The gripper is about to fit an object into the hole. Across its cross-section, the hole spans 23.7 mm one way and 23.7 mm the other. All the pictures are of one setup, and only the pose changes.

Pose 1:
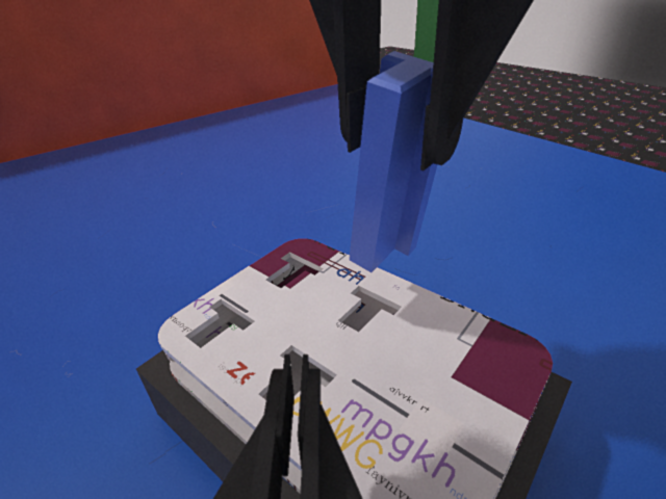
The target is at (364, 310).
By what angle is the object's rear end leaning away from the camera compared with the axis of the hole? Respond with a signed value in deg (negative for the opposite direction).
-10
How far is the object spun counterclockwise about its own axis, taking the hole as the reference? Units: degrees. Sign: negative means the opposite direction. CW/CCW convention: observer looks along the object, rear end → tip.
2
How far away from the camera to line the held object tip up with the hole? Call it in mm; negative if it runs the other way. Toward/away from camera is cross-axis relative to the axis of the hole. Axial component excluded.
-3.6
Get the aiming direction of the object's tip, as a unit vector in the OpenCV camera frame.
[-0.04, 0.72, 0.70]
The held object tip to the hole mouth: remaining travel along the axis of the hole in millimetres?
29.0 mm

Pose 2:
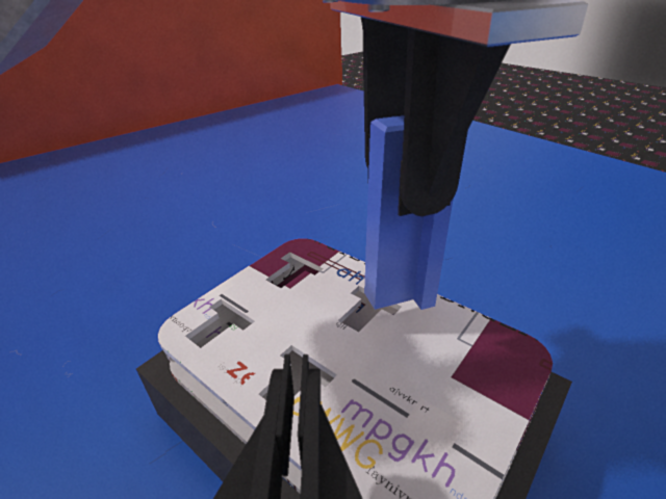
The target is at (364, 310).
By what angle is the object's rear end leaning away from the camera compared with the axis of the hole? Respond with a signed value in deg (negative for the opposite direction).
1
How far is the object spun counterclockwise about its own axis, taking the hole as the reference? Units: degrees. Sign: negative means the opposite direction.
-32
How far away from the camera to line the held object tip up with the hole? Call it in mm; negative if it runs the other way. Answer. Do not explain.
3.6
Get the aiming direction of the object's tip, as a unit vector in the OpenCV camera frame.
[0.01, 0.83, 0.55]
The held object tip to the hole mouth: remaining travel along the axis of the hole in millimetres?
12.0 mm

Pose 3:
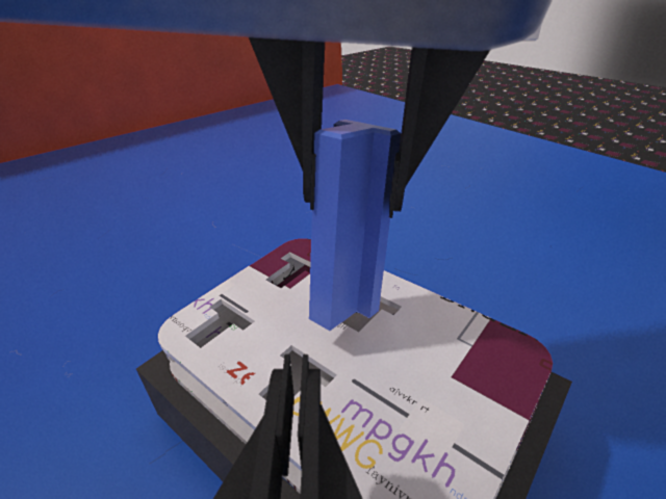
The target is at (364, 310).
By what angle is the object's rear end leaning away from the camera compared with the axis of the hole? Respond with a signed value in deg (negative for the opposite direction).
8
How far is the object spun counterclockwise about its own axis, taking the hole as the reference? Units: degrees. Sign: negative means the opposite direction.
0
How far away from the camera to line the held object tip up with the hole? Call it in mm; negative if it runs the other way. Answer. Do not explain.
12.8
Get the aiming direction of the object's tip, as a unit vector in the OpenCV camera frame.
[-0.05, 0.90, 0.44]
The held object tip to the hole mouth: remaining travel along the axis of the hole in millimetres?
10.5 mm

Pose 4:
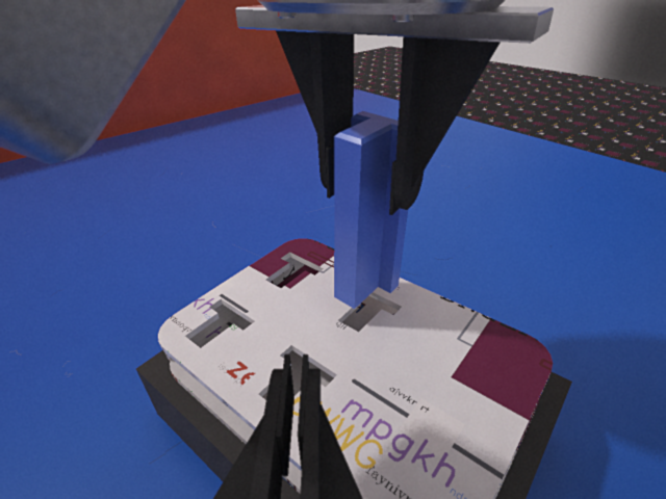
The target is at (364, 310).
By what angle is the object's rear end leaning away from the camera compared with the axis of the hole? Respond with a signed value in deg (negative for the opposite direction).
-2
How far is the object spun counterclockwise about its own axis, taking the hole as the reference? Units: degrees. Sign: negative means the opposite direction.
0
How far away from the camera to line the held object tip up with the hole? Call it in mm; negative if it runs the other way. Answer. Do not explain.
-3.1
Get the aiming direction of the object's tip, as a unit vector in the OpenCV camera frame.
[0.00, 0.80, 0.60]
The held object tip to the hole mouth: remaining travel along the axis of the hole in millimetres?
9.0 mm

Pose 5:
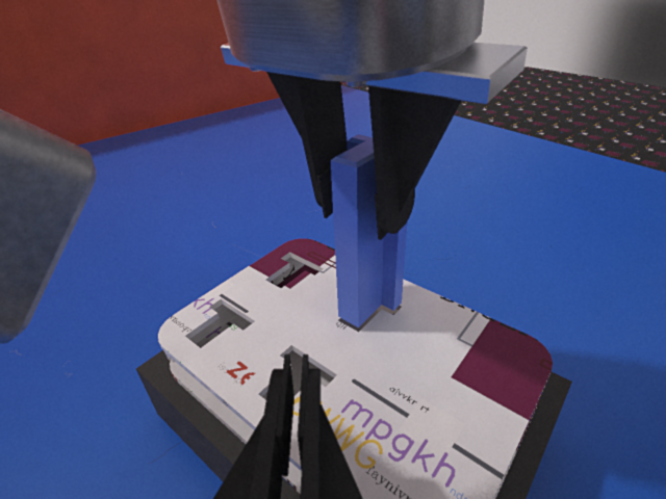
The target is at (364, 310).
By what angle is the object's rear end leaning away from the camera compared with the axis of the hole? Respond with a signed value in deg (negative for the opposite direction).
0
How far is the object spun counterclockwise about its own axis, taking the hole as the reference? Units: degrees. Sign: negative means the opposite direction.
0
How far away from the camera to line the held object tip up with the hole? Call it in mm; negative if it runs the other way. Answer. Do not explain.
0.0
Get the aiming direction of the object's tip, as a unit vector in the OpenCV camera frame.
[0.04, 0.83, 0.56]
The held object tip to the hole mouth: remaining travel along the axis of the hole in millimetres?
1.1 mm

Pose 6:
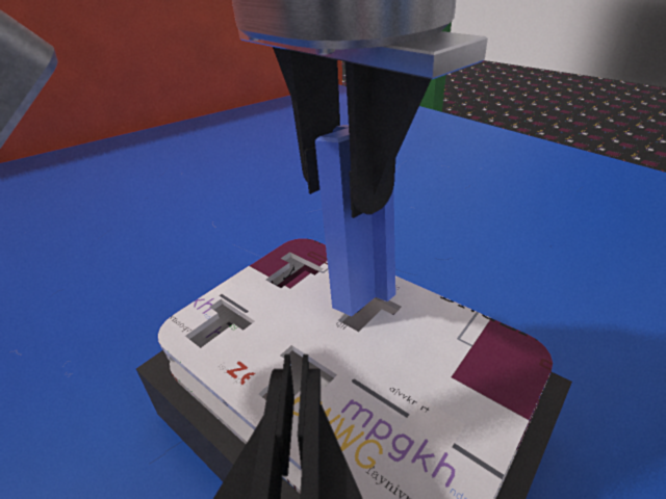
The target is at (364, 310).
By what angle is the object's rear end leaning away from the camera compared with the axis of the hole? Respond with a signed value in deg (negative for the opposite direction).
9
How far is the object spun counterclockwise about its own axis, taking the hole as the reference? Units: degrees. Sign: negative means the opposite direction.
0
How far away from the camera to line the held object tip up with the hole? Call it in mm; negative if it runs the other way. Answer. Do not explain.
-1.6
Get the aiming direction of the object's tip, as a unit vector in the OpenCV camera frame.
[0.08, 0.90, 0.43]
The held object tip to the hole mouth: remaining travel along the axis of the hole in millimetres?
3.8 mm
